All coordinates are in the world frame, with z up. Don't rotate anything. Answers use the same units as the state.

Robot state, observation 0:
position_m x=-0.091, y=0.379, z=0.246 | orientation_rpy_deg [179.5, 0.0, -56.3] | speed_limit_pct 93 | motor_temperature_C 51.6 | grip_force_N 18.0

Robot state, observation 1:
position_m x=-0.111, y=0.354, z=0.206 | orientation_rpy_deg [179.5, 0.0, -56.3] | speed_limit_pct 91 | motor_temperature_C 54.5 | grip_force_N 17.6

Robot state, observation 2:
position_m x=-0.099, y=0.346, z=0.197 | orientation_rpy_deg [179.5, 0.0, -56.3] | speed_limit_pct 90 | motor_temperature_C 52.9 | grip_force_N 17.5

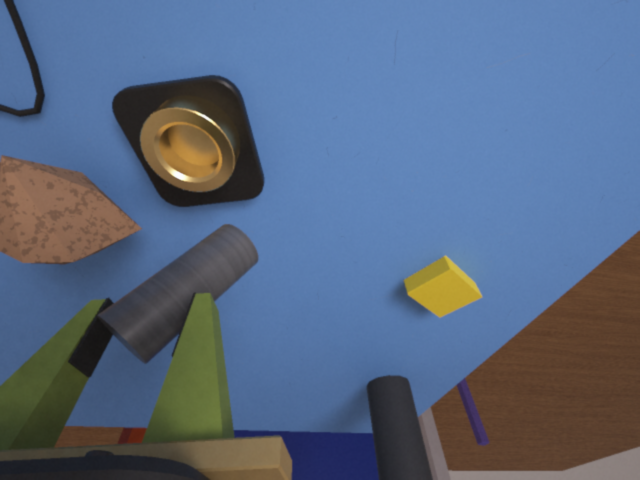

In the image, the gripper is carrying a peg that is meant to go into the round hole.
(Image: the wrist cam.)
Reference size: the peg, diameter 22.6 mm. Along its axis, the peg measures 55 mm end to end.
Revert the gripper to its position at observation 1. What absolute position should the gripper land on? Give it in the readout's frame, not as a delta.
x=-0.111, y=0.354, z=0.206

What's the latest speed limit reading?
90%

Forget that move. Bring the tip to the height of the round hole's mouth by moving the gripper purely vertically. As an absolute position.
x=-0.099, y=0.346, z=0.163

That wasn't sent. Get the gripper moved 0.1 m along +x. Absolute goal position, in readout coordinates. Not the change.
x=0.001, y=0.346, z=0.197
